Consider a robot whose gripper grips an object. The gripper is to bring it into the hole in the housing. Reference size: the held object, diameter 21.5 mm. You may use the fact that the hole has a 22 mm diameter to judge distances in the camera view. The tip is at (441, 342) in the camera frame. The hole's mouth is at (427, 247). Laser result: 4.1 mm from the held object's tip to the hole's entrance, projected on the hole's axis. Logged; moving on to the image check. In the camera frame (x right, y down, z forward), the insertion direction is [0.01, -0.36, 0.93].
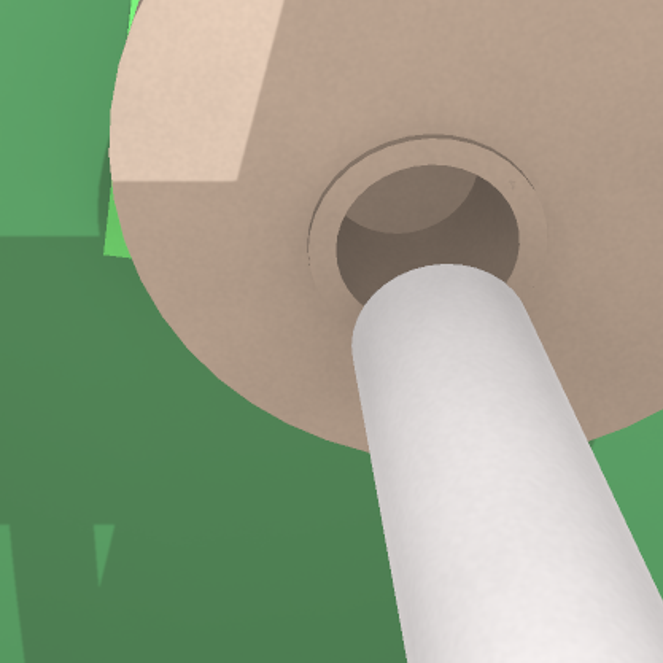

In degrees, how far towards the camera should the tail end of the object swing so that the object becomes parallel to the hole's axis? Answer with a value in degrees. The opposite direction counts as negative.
0

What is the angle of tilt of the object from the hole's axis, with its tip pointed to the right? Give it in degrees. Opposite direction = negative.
-1

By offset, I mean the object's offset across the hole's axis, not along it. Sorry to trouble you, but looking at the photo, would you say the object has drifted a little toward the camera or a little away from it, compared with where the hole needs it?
away

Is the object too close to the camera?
No.
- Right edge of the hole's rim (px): (517, 222)
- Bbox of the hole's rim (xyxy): [336, 164, 519, 326]
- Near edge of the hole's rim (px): (403, 169)
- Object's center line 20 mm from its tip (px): (476, 453)
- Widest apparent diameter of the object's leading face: 180 px
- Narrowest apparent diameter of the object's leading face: 151 px
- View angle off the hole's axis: 31 degrees
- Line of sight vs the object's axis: 35 degrees
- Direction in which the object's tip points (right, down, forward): [0.00, -0.35, 0.94]
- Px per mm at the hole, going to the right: 8.4
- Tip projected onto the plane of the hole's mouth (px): (435, 323)
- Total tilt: 1 degree
